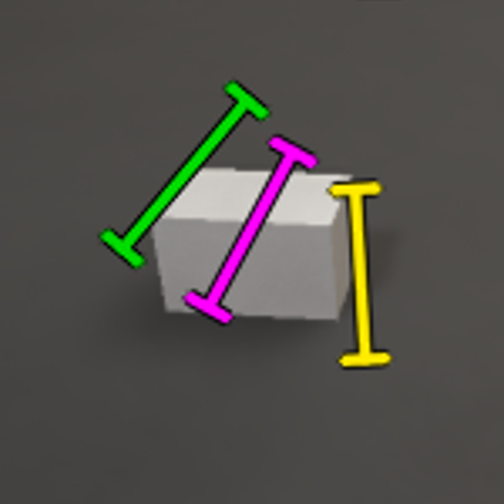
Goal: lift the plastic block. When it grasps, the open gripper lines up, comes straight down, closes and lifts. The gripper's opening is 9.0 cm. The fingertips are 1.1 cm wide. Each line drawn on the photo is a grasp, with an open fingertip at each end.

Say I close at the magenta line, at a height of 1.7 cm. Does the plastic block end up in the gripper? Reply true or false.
true
